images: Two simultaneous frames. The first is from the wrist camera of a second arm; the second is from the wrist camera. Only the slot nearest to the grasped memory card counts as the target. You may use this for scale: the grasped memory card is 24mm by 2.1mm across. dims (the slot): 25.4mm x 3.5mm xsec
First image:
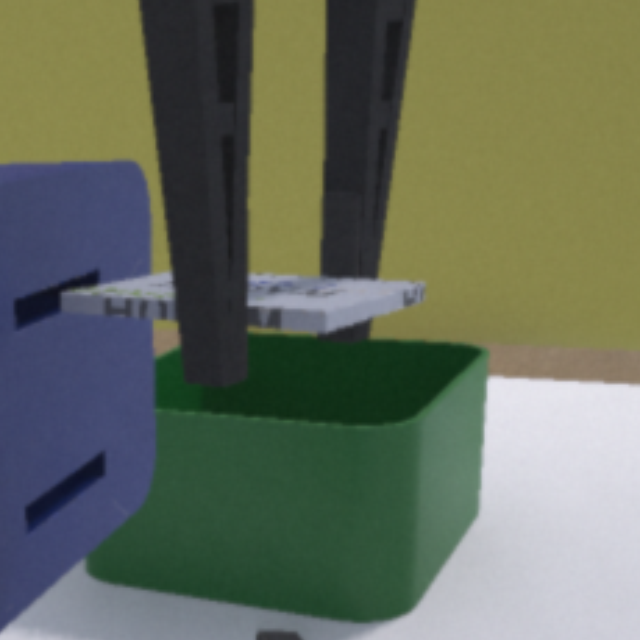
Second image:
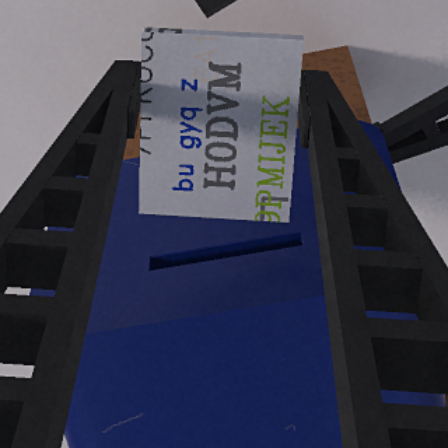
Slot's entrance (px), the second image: [225, 250]
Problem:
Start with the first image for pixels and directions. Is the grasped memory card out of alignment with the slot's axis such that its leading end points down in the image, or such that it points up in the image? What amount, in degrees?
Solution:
Up, 2 degrees
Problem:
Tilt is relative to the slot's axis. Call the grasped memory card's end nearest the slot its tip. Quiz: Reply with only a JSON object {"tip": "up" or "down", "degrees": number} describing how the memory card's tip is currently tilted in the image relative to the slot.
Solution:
{"tip": "up", "degrees": 2}
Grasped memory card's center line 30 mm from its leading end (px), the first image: [360, 304]
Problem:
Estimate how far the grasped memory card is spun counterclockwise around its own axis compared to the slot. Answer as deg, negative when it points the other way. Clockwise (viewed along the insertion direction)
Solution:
-2
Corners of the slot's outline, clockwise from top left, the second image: [151, 256], [300, 231], [302, 244], [149, 270]
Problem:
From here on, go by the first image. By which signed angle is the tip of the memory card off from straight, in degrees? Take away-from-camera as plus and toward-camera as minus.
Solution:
+14°
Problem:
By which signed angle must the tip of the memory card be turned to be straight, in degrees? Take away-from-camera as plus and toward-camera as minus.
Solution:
-14°
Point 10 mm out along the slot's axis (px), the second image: [212, 199]
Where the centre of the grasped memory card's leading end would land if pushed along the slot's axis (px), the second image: [224, 255]
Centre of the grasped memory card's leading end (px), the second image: [213, 214]
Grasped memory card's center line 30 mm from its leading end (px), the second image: [221, 45]
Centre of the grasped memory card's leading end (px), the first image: [122, 289]
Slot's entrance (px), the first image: [60, 298]
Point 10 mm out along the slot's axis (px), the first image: [138, 300]
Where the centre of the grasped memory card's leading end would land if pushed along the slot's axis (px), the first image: [60, 288]
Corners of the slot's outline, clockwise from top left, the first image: [14, 301], [98, 269], [99, 296], [16, 332]
